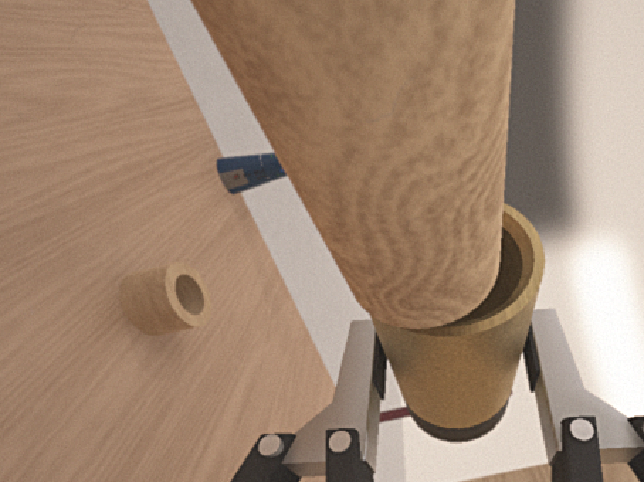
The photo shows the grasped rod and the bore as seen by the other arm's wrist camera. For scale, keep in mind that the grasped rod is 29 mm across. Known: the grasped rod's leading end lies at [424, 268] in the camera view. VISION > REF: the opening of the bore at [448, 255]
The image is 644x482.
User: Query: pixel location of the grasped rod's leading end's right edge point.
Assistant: [487, 259]
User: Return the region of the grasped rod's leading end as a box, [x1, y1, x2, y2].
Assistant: [361, 220, 488, 324]
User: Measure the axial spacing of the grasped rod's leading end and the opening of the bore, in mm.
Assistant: 0.9 mm
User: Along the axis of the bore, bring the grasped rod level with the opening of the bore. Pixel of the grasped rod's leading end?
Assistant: [424, 271]
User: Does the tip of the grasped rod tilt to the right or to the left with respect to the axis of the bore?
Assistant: Right
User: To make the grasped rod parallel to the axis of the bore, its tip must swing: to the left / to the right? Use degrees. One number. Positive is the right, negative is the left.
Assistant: -3
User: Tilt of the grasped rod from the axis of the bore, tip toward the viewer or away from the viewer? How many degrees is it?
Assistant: Away, 3 deg
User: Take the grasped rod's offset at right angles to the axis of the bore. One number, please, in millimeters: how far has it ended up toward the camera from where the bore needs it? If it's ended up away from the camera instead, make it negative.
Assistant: +3.5 mm
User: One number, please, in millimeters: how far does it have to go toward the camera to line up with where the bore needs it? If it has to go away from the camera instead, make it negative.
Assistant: -3.5 mm
